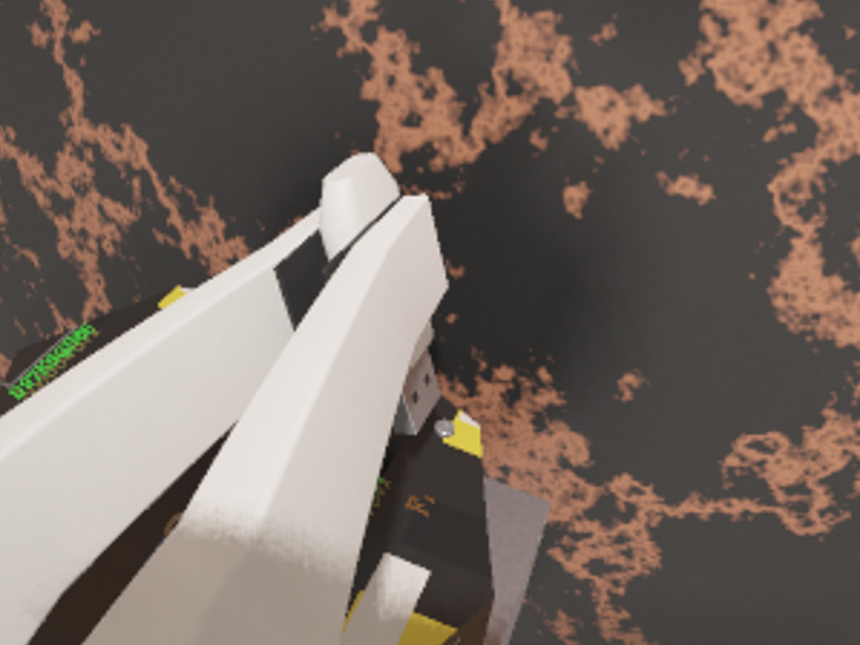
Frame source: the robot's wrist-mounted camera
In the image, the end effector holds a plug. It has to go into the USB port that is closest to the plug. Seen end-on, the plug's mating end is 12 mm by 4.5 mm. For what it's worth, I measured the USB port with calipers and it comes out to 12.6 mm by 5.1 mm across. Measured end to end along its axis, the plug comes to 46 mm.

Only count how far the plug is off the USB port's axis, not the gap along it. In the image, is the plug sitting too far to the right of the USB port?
Yes
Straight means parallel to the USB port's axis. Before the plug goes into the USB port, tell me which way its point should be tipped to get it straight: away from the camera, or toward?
Away
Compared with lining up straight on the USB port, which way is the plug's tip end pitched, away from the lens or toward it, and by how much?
Toward the lens, 8.6°
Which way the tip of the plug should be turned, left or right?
It should be turned to the left.
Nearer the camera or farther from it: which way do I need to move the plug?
Farther from it.
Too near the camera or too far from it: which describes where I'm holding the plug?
Too near the camera.
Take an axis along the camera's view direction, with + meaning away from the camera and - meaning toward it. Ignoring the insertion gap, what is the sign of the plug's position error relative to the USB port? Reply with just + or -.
-
